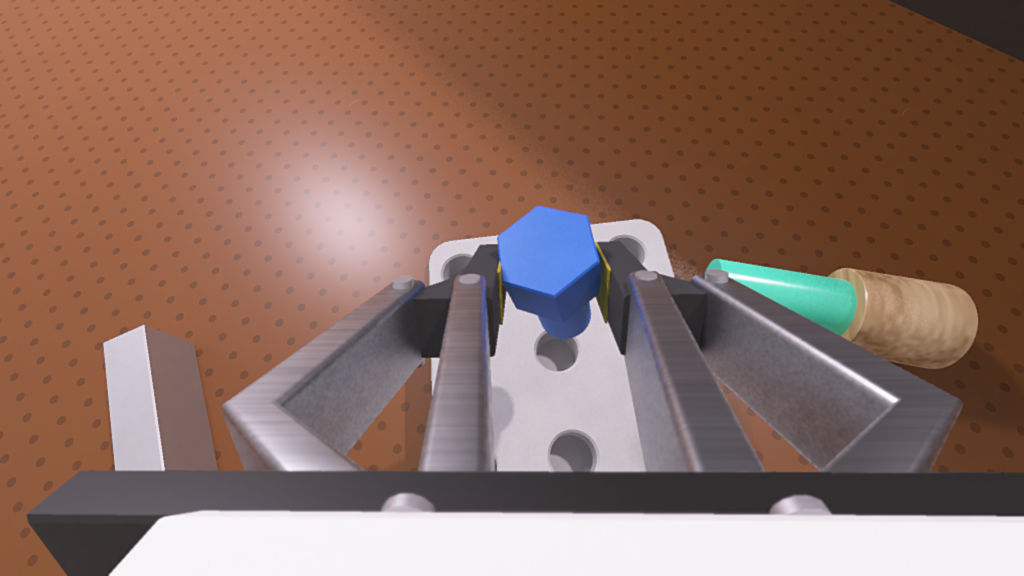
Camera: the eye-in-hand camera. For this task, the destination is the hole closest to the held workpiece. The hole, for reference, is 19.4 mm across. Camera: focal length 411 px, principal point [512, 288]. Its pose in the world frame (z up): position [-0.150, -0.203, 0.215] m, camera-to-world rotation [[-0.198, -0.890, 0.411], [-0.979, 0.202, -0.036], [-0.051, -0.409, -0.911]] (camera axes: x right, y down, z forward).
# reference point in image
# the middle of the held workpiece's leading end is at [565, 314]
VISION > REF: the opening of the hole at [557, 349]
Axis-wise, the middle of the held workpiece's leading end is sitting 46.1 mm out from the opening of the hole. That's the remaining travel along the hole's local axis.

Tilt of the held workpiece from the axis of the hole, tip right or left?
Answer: right
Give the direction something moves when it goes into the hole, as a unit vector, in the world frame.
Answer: [0.00, 0.00, -1.00]
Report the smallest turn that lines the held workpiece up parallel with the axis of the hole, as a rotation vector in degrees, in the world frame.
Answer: [9, -5, 0]
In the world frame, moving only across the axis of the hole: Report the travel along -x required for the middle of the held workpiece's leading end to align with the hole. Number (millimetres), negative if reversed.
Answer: -0.1
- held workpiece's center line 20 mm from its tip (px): [557, 289]
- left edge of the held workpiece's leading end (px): [540, 311]
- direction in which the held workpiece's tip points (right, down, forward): [0.23, 0.44, 0.87]
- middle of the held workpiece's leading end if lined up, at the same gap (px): [563, 314]
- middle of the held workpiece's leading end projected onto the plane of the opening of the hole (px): [558, 349]
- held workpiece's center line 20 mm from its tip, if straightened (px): [569, 291]
